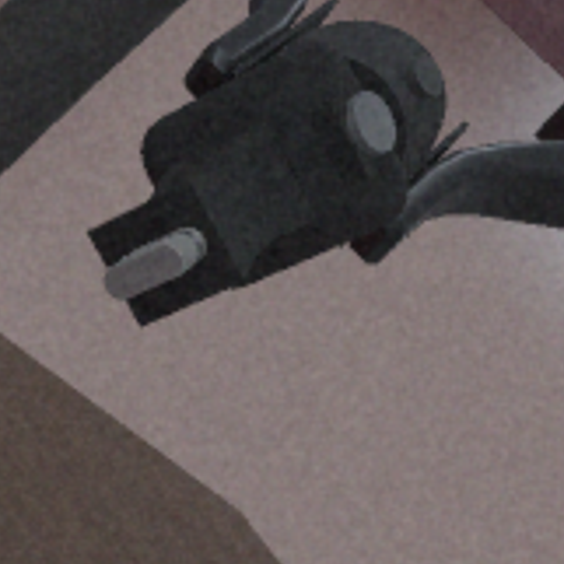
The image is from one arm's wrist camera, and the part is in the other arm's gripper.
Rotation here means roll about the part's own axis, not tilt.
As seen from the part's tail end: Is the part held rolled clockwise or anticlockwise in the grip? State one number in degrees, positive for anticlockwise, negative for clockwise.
21
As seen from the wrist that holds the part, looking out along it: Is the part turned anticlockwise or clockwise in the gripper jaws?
Anticlockwise
